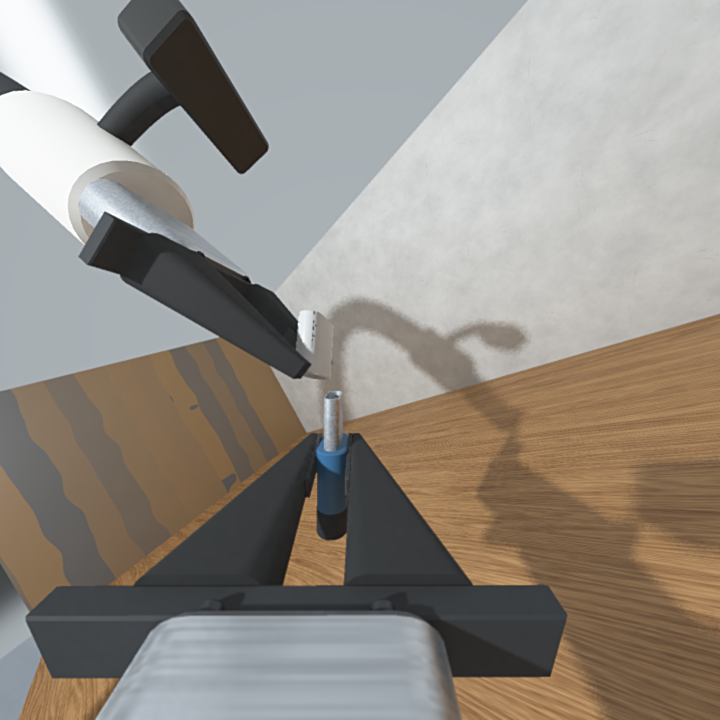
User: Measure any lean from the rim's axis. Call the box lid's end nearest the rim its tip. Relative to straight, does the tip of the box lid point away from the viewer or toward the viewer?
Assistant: toward
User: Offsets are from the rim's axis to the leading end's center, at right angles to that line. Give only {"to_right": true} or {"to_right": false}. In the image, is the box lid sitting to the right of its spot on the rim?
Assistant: {"to_right": false}
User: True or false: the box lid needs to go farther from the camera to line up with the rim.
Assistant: False
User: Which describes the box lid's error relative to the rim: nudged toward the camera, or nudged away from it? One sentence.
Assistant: It's nudged away from the camera.
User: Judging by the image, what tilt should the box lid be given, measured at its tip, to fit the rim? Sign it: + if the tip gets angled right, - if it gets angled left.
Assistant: 4°
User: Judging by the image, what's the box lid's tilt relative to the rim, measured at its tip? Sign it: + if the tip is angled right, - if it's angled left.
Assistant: -4°
